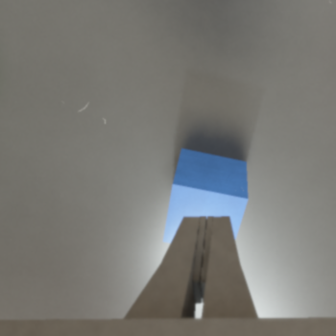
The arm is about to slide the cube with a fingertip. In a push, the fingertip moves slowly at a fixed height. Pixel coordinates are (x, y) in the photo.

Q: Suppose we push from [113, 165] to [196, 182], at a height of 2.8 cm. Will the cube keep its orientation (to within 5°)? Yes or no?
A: No

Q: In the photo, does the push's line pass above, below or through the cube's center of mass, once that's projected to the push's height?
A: Above it

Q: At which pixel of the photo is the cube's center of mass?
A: [206, 200]
